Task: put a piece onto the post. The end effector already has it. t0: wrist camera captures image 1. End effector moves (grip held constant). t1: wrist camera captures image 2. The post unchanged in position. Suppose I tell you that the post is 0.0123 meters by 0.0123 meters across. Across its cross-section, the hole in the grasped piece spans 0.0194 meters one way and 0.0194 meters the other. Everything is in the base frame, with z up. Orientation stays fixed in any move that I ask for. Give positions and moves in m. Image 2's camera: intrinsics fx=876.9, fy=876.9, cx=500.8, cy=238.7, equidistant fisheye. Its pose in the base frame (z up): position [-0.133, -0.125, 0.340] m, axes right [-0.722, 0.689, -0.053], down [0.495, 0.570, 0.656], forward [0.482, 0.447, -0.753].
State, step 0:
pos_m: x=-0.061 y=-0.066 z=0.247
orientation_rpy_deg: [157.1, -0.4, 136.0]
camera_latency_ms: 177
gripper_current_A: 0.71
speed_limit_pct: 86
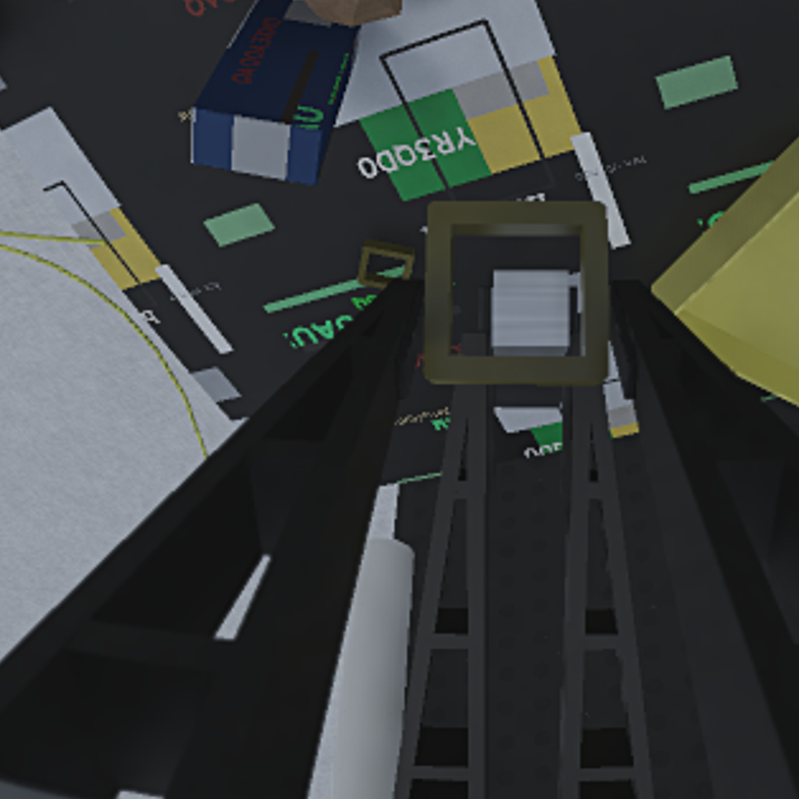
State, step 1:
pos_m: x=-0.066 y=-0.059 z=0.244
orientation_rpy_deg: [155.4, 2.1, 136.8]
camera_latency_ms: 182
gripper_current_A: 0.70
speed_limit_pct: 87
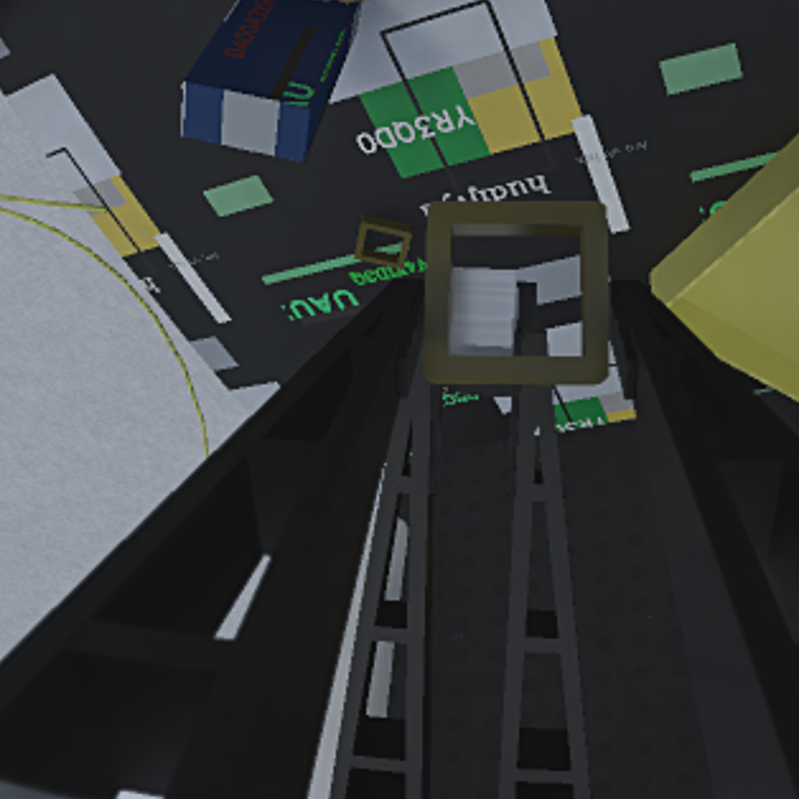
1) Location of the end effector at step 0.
x=-0.061 y=-0.066 z=0.247
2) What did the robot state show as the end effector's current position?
x=-0.066 y=-0.059 z=0.244
